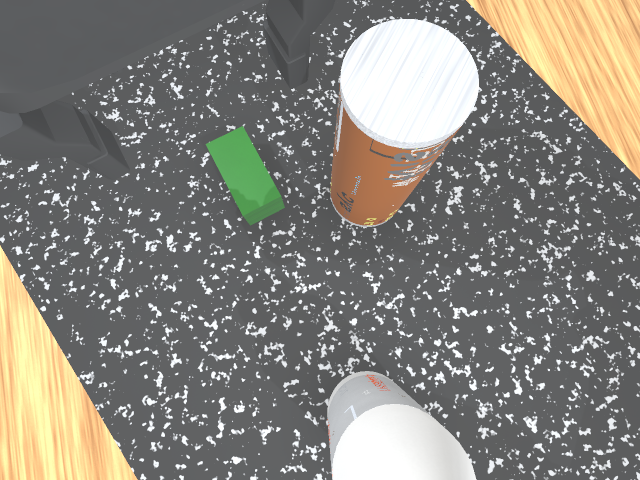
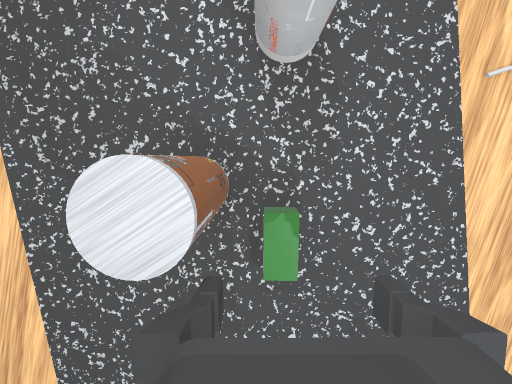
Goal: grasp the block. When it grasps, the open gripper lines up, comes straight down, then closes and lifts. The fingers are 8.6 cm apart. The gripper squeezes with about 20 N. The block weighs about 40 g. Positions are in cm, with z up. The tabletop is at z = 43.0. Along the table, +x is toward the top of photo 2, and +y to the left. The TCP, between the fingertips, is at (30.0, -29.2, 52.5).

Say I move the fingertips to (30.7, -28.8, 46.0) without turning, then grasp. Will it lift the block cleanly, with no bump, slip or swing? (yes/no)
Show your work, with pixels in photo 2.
Open fingertips: (228, 247) and (335, 246)
Their height above the table: 3.0 cm
Way in: clear.
Between the pads: nothing. They close 0.3 cm short of it.
Answer: no
